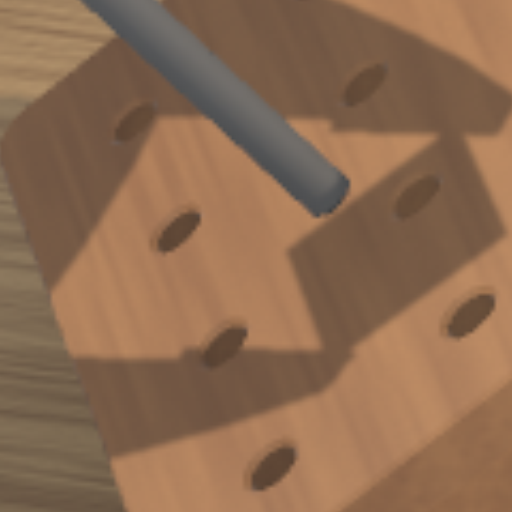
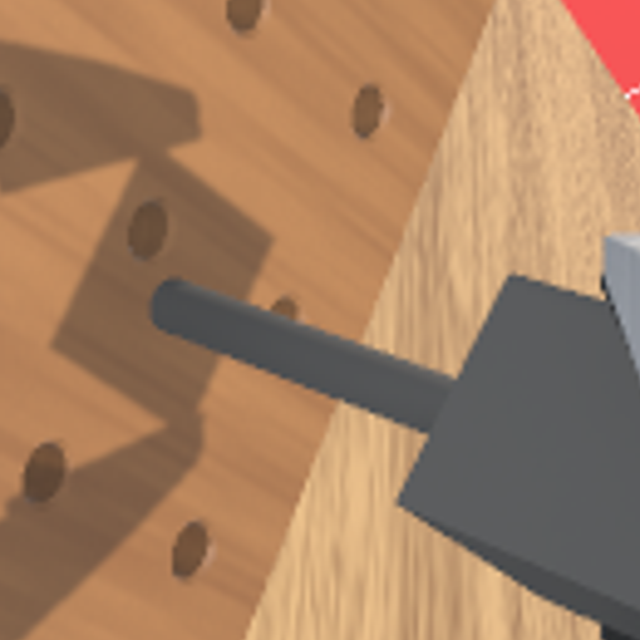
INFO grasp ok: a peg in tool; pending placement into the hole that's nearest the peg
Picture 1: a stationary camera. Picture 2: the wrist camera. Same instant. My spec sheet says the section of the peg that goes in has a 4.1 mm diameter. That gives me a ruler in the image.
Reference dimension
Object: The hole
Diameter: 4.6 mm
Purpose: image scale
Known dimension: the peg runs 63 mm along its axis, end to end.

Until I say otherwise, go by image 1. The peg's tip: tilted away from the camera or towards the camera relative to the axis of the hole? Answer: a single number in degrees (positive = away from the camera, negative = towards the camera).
-10.8
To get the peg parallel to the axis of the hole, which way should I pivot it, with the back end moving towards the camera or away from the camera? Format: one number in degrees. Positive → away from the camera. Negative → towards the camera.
-10.8
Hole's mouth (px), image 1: [413, 193]
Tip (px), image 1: [334, 201]
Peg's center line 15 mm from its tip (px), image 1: [206, 82]
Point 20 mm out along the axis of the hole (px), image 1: [267, 35]
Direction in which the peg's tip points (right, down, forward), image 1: [0.73, 0.62, 0.28]
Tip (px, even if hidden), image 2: [167, 303]
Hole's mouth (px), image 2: [152, 231]
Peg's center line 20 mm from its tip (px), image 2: [340, 368]
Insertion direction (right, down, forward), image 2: [-0.75, -0.11, 0.65]
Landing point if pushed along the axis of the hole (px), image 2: [128, 292]
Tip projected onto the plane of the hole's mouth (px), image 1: [364, 233]
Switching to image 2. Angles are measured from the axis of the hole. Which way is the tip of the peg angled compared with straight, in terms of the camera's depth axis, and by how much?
Away from the camera, 11.0°
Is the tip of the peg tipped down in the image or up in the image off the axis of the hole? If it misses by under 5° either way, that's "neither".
neither
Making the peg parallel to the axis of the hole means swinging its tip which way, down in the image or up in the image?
Down
